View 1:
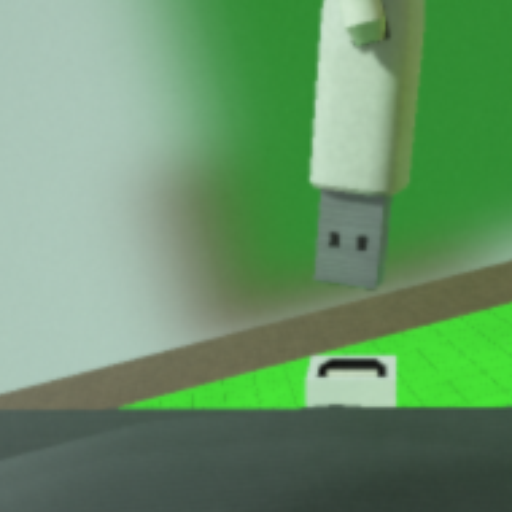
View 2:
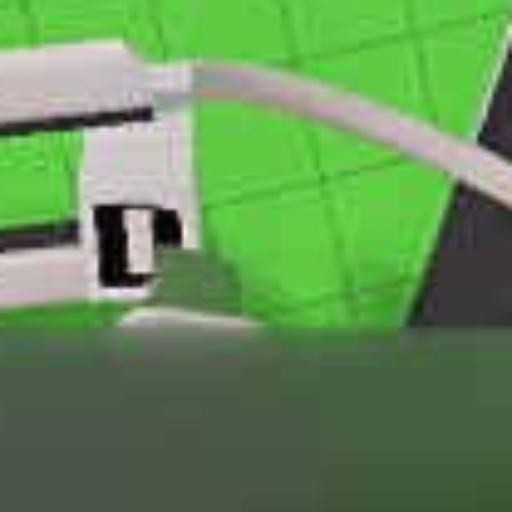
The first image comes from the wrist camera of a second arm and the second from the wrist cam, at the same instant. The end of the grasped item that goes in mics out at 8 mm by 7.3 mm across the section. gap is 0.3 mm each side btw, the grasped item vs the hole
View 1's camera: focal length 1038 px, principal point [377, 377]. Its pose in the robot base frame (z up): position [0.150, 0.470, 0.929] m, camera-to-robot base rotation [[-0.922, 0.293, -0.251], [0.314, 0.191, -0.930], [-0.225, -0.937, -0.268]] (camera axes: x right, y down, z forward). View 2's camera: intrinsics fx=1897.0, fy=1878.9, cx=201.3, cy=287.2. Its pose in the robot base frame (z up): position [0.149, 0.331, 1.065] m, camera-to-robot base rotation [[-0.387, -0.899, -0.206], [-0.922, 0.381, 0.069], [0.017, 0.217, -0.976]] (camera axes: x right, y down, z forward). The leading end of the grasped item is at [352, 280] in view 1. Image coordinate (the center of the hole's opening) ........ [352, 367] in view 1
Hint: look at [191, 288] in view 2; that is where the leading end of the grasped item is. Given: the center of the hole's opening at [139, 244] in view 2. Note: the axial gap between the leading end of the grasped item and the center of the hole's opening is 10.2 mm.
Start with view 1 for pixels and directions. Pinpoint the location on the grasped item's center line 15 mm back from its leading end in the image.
[362, 162]
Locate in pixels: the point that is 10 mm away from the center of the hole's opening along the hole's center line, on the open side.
[351, 290]
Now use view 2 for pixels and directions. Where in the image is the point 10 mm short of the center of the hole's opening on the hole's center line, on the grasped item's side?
[136, 291]
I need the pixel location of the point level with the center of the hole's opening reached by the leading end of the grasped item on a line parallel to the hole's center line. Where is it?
[191, 241]
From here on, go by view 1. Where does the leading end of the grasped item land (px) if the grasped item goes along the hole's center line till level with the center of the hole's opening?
[353, 357]
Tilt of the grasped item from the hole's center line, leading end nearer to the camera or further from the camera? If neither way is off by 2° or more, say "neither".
neither
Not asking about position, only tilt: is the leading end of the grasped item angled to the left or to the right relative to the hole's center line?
Left
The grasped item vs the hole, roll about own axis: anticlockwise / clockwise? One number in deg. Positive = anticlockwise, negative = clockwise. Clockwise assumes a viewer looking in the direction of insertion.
-14
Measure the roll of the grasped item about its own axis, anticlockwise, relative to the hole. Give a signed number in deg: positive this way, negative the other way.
-14
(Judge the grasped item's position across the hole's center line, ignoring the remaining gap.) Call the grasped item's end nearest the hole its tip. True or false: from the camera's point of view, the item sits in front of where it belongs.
False
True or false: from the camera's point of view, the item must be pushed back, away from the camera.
False
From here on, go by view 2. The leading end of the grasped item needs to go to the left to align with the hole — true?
Yes
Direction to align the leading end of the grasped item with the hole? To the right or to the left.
Left
